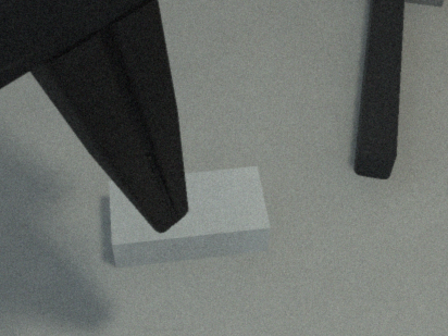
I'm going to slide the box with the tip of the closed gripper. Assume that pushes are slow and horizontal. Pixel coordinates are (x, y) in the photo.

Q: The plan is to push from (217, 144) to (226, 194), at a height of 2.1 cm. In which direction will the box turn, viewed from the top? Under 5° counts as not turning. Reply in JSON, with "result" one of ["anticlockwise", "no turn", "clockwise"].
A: {"result": "clockwise"}
